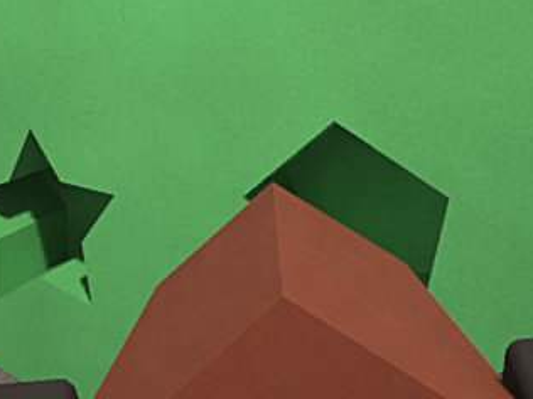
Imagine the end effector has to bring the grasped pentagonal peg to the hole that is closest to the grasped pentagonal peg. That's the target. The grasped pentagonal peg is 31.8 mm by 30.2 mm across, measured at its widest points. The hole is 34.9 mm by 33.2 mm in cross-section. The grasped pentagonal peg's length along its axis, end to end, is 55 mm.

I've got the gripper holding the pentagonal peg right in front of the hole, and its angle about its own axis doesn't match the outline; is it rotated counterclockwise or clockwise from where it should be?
It's rotated 2° counterclockwise from where it should be.

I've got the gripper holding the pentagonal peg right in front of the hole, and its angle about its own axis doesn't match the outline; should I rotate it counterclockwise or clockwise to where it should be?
Rotate it 2° clockwise.

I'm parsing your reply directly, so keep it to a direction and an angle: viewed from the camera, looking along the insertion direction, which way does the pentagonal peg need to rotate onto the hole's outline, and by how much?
clockwise 2°

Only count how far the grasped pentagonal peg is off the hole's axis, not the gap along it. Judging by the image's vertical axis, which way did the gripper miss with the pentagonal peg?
Down

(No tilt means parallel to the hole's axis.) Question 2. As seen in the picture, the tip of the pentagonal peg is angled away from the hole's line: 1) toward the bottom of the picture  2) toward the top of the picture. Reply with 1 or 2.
1

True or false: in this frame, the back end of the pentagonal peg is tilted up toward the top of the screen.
True

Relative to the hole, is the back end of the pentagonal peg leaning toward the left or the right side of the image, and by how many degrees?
Toward the right side, 19 degrees

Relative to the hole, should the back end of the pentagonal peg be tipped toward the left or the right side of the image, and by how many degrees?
Toward the left side, 19 degrees
